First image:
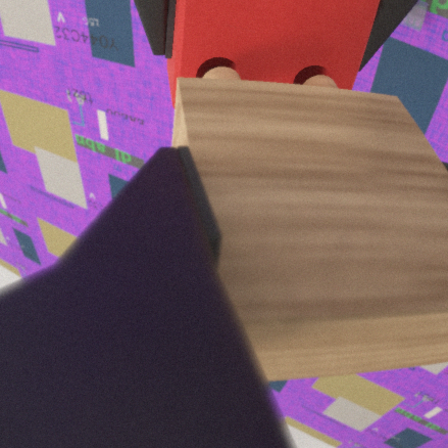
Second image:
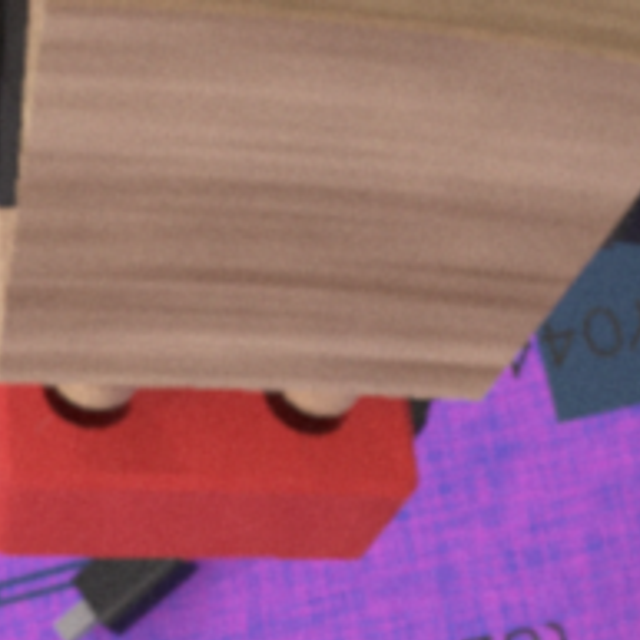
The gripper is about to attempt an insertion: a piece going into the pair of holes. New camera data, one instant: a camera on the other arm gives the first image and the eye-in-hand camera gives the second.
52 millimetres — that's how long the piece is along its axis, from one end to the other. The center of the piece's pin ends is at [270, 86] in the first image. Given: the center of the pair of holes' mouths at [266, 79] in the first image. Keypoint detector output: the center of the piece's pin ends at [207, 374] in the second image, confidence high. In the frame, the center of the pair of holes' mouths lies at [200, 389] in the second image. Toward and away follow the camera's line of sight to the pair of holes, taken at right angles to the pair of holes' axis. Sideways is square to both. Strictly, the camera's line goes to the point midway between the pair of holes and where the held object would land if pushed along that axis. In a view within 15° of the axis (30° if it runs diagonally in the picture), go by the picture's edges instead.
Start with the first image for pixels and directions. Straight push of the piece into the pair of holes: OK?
Yes. It's lined up and straight, so push it straight in.
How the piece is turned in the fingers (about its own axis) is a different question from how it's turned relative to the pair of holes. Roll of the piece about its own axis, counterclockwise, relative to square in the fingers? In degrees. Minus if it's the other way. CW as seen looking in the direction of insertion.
0
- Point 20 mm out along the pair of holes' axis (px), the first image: [295, 145]
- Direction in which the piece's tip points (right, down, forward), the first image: [0.00, -0.78, 0.63]
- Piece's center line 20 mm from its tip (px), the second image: [261, 242]
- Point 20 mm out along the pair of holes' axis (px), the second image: [252, 262]
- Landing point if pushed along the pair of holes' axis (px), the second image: [201, 388]
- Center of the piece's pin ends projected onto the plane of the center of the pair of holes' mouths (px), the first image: [267, 79]
